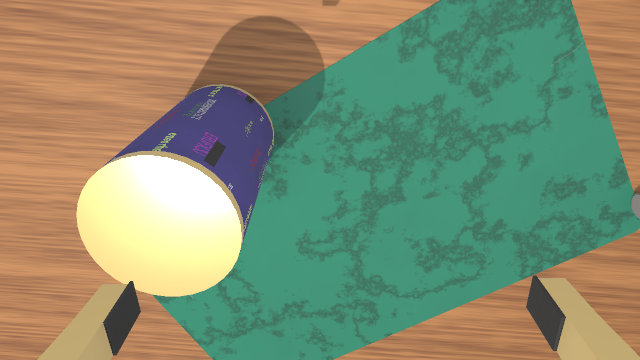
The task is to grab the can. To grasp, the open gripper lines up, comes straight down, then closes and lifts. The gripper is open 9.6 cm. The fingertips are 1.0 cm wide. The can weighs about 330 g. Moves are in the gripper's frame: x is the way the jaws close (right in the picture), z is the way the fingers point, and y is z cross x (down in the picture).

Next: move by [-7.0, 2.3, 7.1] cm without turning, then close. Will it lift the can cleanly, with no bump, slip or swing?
Yes.

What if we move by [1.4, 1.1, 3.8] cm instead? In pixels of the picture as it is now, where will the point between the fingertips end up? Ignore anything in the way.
[373, 243]

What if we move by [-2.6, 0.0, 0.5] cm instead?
[231, 281]

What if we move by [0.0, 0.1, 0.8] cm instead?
[331, 277]

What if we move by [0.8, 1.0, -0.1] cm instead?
[362, 329]
